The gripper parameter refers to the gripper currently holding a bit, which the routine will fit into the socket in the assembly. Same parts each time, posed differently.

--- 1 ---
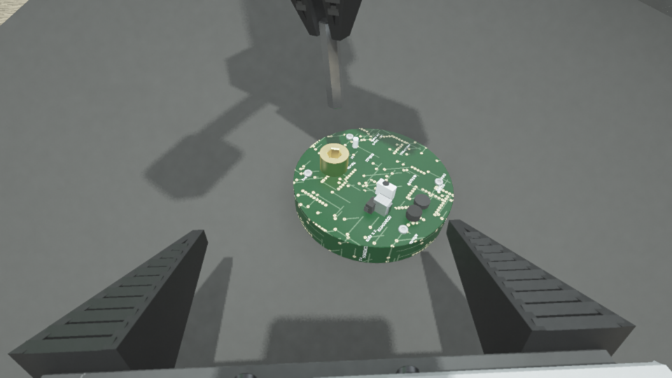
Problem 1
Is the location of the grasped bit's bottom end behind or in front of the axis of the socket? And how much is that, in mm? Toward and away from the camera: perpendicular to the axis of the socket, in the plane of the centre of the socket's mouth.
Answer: 0.0 mm

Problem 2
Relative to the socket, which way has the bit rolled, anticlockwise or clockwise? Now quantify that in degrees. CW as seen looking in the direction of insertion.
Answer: 20° anticlockwise

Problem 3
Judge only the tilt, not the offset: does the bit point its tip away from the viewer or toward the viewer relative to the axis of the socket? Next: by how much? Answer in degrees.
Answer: 5° toward
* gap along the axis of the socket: 29.9 mm

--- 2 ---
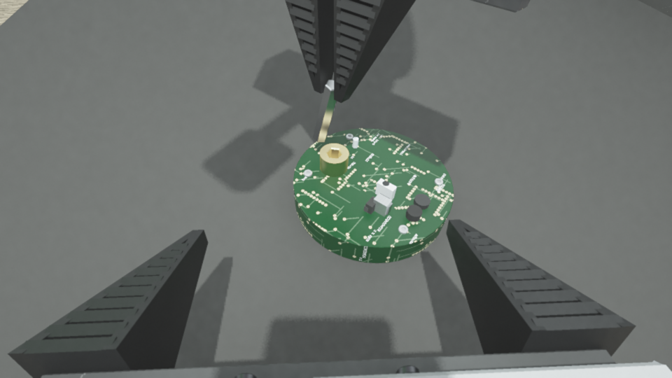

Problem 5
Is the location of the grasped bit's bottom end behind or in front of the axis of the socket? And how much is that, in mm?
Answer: 11.0 mm behind

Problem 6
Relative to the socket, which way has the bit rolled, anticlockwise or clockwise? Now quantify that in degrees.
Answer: 22° anticlockwise

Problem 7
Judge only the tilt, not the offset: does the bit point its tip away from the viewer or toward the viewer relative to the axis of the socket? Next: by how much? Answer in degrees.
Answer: 8° away
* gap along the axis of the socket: 0.9 mm

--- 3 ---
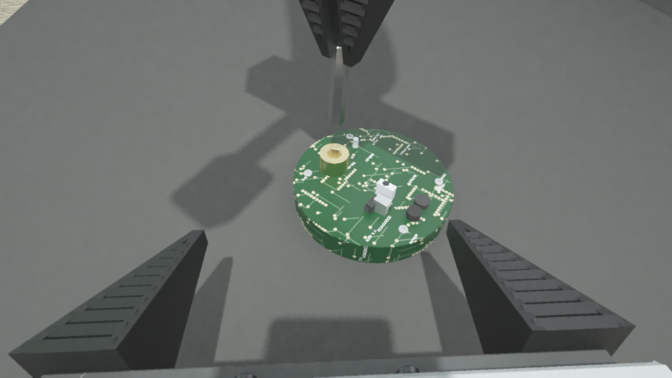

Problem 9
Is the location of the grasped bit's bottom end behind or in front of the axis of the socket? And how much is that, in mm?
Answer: 1.9 mm in front

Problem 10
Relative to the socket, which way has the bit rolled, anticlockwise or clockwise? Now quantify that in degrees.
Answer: 0°

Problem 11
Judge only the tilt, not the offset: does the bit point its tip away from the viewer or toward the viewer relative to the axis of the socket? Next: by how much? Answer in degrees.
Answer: 3° toward
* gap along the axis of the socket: 21.7 mm

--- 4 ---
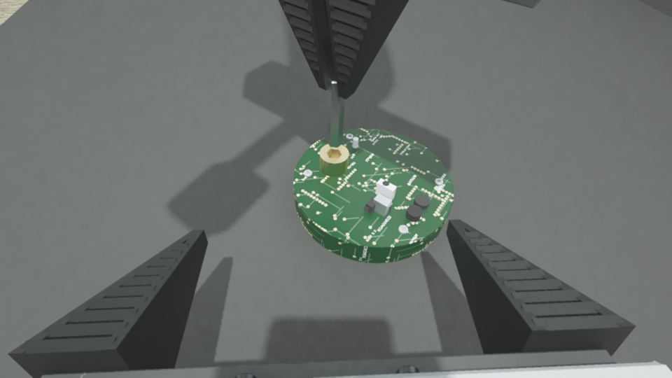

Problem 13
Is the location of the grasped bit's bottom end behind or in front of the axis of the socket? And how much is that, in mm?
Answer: 0.0 mm

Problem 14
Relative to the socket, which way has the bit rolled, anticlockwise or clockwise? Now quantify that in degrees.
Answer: 0°

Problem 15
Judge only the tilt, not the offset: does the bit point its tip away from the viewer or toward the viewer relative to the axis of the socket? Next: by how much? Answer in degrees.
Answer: 0°
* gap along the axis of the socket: 6.5 mm

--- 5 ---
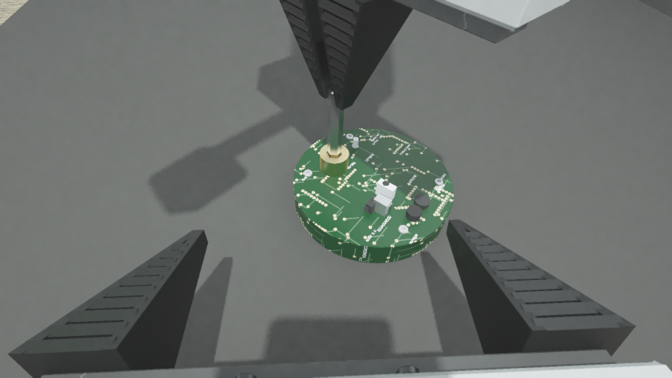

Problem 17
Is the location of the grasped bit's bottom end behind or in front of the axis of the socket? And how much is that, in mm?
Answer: 0.0 mm

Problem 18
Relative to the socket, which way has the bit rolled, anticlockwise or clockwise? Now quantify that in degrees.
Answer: 0°

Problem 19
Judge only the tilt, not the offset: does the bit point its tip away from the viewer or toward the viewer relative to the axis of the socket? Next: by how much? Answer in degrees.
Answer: 0°
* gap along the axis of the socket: 1.4 mm

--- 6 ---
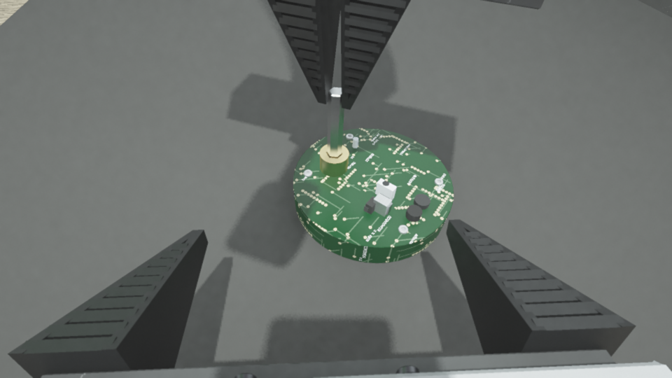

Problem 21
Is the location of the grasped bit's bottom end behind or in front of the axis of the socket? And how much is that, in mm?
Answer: 0.1 mm behind

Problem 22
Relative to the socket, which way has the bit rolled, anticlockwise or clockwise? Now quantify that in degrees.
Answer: 0°

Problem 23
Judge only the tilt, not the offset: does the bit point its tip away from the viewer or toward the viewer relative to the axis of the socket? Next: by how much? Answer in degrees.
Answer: 0°
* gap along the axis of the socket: 0.2 mm
